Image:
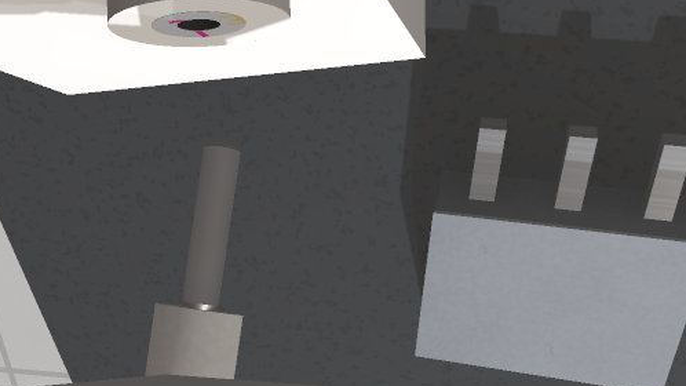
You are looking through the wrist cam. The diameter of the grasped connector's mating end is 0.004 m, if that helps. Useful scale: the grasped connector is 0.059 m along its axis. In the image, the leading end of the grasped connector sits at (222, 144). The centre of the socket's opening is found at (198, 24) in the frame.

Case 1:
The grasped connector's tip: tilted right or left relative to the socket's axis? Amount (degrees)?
Right, 9°
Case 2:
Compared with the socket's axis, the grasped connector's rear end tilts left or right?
Left
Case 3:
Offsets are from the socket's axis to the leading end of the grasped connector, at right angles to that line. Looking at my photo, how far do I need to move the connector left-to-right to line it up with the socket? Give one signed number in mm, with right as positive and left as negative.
-2.3 mm
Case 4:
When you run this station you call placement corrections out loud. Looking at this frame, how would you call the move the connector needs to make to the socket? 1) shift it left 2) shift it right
1
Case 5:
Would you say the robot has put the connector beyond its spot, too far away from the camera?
Yes
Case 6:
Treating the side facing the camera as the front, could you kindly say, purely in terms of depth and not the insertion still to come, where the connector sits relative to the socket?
Behind it
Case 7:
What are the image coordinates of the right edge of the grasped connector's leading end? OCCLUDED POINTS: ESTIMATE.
(235, 145)
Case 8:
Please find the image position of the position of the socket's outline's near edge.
(198, 18)
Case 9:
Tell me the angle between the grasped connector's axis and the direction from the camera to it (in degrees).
81°
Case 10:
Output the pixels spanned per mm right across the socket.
10.1
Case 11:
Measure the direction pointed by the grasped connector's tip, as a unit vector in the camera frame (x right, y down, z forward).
[0.14, -0.99, -0.01]
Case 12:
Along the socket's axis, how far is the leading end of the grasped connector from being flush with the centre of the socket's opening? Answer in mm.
10.7 mm
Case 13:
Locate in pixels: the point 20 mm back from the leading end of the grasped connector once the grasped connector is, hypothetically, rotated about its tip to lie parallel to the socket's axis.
(225, 329)
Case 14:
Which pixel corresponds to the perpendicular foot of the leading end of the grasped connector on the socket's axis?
(200, 132)
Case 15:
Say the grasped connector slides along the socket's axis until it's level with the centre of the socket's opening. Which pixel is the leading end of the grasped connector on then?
(221, 45)
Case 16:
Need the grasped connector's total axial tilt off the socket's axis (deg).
9°
